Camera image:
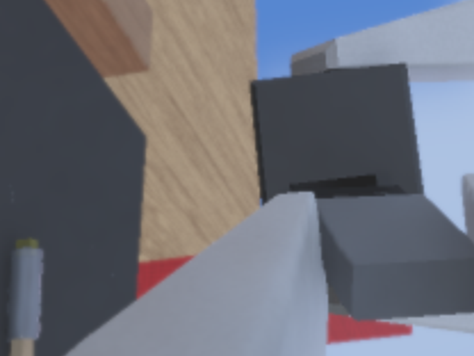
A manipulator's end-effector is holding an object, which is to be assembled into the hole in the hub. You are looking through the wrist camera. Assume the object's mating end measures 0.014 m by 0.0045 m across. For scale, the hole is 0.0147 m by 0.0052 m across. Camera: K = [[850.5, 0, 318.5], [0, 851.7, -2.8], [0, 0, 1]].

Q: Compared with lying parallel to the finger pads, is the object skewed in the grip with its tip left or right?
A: Left

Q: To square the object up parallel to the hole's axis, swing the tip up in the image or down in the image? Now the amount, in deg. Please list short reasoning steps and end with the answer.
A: Tip at [354, 200]
30 mm back along its center line: [409, 273]
If it were straight, that would be at [360, 207]
The difference has a component of 67.2 px down in the image
At about 8.49 px/mm, that's 67.2 / 8.49 = 7.9 mm
Its rear end leans asin(7.9 / 30) = 15° that way, so its tip points up in the image
=> 15 deg down

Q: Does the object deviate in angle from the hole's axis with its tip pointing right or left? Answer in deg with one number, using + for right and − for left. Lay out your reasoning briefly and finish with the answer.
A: Tip at [354, 200]
30 mm back along its center line: [409, 273]
If it were straight, that would be at [360, 207]
The difference has a component of 48.7 px right
At about 8.18 px/mm, that's 48.7 / 8.18 = 6.0 mm
Its rear end leans asin(6.0 / 30) = 12° that way, so its tip points left
=> -12

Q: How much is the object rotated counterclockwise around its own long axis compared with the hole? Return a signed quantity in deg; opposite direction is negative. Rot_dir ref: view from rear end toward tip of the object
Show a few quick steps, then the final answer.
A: Across its tip, its midline runs from [310, 202] to [397, 198]
Matched to the hole, that would run from [311, 207] to [397, 194]
So it's rolled about 6° clockwise
=> -6
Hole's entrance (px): [334, 194]
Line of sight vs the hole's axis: 1 deg
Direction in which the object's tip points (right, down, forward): [-0.18, -0.06, 0.98]
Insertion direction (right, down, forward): [0.02, 0.20, 0.98]
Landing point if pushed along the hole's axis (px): [353, 199]
